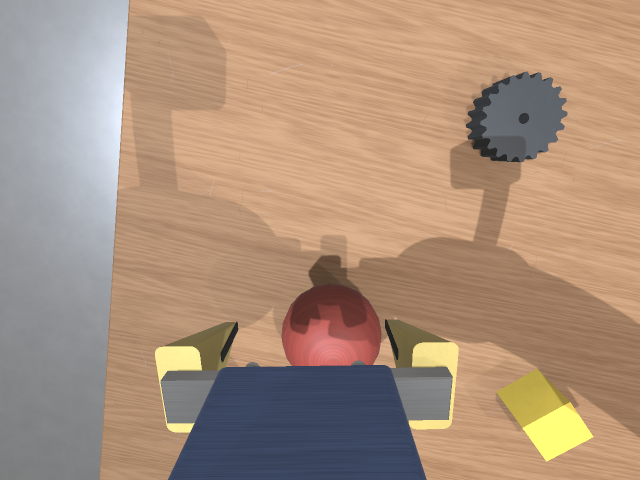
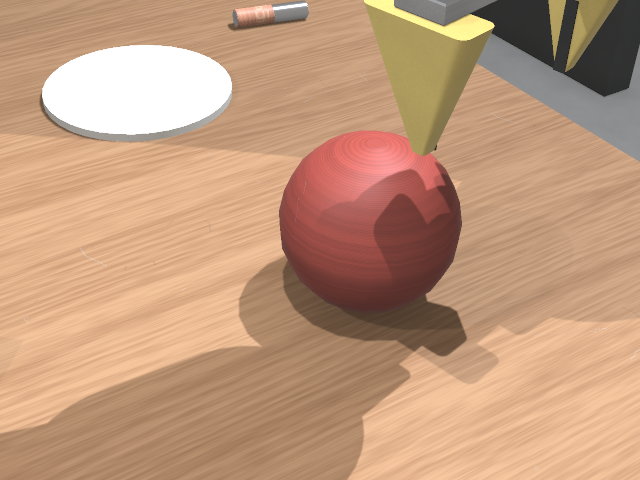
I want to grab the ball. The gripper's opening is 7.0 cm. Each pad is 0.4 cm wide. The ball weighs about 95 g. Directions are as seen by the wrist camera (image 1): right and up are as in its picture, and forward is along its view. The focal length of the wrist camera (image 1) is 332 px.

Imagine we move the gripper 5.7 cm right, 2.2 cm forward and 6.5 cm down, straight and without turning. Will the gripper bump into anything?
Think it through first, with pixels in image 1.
Path of the gripper's tip: (311, 324) to (418, 433)
Height above the table: 9.4 cm to 8.8 cm
Nothing is in the way.
Answer: No

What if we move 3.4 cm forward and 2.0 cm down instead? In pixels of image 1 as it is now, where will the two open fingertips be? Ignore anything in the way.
(252, 344) and (373, 342)

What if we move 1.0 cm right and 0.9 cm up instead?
(259, 307) and (406, 304)

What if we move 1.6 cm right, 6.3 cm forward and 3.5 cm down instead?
(285, 353) and (390, 352)

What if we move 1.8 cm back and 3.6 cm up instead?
(227, 251) and (393, 248)

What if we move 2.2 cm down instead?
(238, 372) and (385, 370)

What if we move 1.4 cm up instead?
(238, 296) and (385, 294)

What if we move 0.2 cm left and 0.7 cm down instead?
(234, 340) and (381, 338)

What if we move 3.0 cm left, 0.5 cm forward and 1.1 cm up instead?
(180, 301) and (322, 298)
